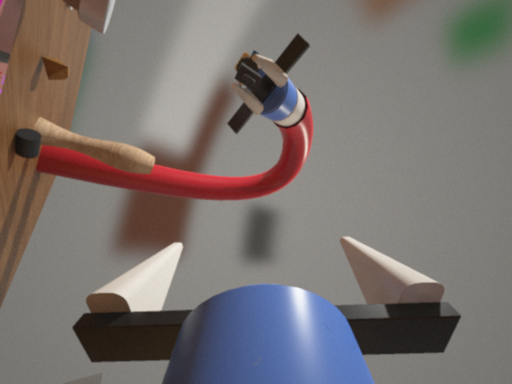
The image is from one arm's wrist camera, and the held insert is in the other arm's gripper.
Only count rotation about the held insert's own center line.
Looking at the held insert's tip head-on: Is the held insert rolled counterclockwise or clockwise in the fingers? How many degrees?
Counterclockwise, 11°
